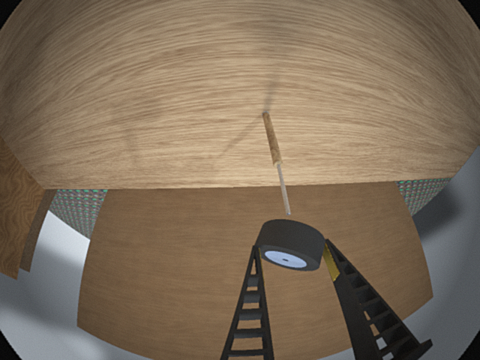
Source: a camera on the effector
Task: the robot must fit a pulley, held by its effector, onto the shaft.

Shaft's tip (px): (288, 214)
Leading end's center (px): (293, 235)
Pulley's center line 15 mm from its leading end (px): (287, 255)
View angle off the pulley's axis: 66.4 deg
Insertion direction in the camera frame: [-0.03, -0.79, 0.62]
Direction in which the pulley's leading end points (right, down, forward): [0.40, -0.73, 0.56]
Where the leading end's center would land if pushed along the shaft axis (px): (289, 212)
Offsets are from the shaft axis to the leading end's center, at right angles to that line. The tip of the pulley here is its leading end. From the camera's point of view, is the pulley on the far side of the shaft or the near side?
The near side
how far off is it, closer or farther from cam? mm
closer, 4 mm
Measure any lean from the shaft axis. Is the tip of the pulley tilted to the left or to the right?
The tip is tilted to the right.
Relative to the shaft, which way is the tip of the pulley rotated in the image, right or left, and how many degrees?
Right, 23.7 degrees
